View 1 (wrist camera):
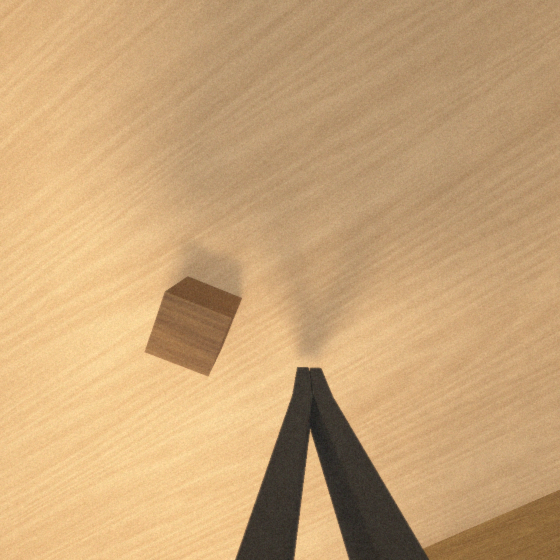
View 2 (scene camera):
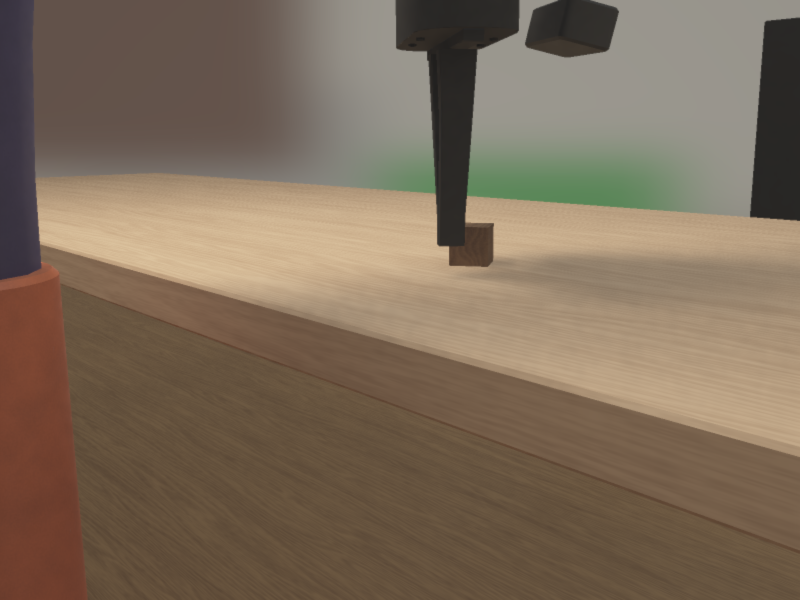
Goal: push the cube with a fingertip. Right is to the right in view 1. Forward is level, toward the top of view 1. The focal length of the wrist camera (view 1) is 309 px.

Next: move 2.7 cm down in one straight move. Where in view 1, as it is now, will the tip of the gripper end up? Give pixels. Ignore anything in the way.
(304, 352)

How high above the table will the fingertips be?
-0.9 cm

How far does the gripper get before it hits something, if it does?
About 1.9 cm
